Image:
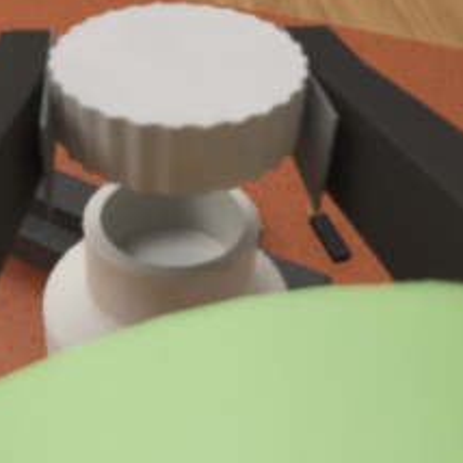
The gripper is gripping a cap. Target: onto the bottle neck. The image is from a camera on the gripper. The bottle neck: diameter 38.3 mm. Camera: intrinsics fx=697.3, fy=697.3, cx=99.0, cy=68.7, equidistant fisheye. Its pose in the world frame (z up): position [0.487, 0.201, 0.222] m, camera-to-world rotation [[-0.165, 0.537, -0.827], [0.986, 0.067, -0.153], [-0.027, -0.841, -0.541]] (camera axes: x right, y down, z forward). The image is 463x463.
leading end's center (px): (176, 118)
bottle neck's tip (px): (172, 216)
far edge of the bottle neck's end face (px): (175, 166)
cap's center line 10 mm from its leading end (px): (178, 69)
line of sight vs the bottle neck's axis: 50.2°
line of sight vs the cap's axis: 57.1°
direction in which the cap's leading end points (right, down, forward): [0.03, 0.87, 0.48]
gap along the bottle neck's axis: 31 mm
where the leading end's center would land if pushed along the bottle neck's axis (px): (170, 244)

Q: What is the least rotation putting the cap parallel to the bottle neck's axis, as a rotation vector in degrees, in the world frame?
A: [-1, -1, 0]

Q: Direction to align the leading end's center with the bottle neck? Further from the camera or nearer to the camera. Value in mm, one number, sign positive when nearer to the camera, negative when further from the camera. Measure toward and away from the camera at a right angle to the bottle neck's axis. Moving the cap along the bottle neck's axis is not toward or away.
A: -9

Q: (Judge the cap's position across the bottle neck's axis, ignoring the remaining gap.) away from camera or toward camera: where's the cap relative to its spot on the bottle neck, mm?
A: toward camera, 9 mm

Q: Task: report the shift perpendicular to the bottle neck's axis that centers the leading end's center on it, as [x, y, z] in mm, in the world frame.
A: [-9.1, -0.3, -0.8]

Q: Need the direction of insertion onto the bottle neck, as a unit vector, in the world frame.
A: [0.09, 0.01, -1.00]

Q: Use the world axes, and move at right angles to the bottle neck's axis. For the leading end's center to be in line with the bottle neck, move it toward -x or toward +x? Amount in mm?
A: 9 mm -x

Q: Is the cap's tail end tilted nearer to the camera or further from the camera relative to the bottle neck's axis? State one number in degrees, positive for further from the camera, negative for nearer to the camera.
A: -1.2

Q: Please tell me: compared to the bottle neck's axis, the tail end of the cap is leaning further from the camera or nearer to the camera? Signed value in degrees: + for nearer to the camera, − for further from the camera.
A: 1.2

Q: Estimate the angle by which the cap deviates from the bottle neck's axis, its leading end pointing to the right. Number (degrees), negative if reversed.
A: 0.7
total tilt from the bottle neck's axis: 1.4°
